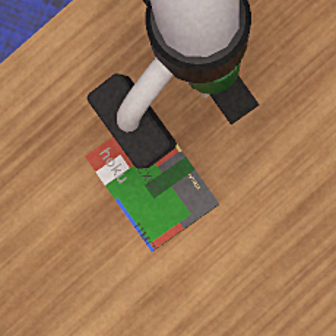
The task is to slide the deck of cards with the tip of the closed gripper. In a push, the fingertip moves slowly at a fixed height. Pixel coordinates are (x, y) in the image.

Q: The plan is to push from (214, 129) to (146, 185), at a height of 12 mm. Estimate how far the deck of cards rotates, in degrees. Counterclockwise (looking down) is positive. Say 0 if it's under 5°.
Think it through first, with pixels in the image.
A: In the image, it goes mostly left.
The center of mass is at (152, 180).
The push's line passes through the center of mass.
Pushing left, through the center of mass, slides it with almost no turn.
Answer: 0
